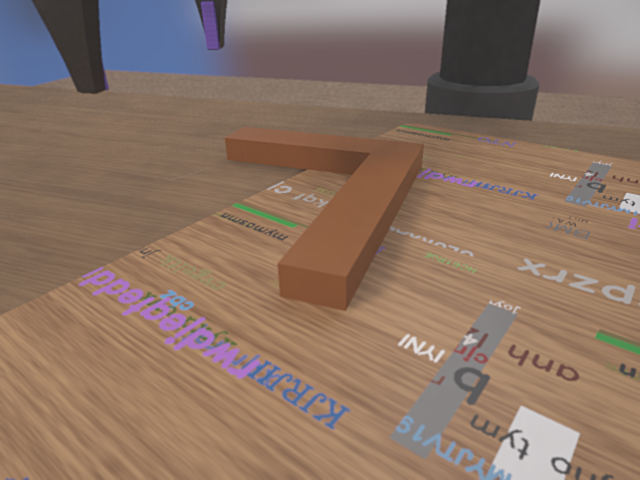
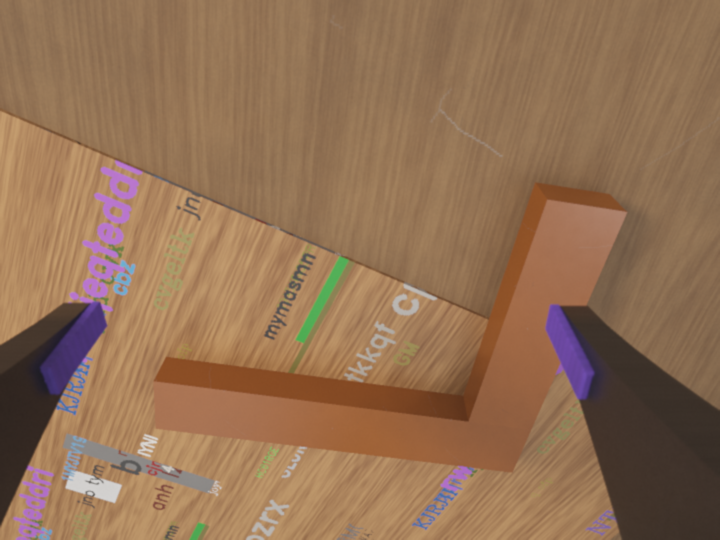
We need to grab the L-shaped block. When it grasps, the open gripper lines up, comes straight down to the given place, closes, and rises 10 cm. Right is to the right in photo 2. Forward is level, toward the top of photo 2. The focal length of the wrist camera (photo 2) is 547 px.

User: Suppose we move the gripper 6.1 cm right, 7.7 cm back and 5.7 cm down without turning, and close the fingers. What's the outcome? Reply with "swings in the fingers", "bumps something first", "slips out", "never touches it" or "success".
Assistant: bumps something first

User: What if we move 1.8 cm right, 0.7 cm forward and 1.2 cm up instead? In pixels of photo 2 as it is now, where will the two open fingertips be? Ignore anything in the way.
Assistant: (163, 320) and (666, 323)

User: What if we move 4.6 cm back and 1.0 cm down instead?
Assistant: (159, 429) and (508, 433)

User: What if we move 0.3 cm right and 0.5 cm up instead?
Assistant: (110, 326) and (568, 329)

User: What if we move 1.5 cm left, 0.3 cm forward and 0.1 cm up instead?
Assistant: (28, 301) and (477, 303)

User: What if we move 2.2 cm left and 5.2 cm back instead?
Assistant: (70, 471) and (430, 476)

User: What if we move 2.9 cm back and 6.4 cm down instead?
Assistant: (202, 275) and (480, 276)

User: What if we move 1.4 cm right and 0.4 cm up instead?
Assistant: (161, 324) and (618, 327)
